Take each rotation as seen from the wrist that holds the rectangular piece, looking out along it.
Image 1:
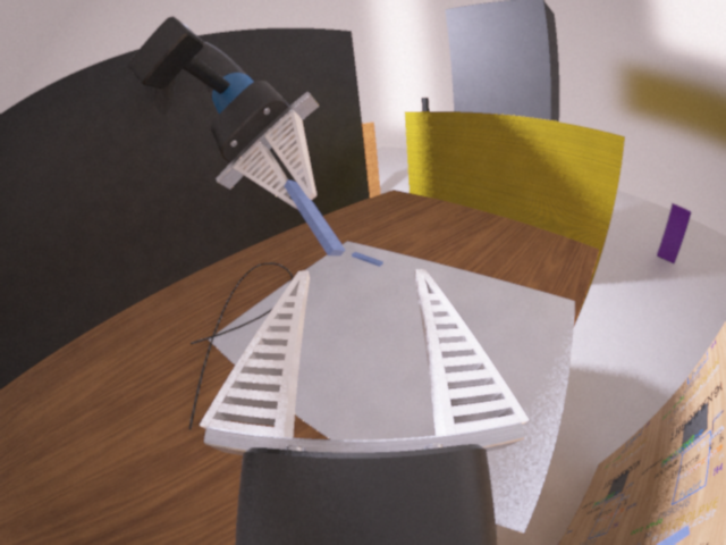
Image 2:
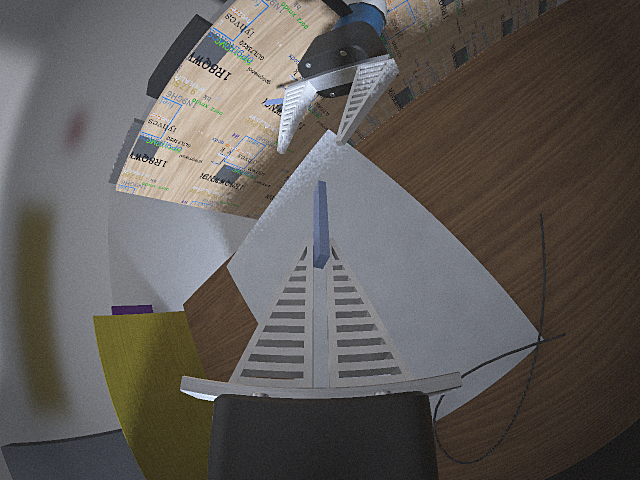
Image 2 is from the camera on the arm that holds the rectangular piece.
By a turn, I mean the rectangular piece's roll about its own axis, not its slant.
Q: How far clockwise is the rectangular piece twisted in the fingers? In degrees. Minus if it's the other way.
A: 19
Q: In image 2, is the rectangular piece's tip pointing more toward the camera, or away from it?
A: Away
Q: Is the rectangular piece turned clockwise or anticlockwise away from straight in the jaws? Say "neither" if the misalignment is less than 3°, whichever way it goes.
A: Clockwise
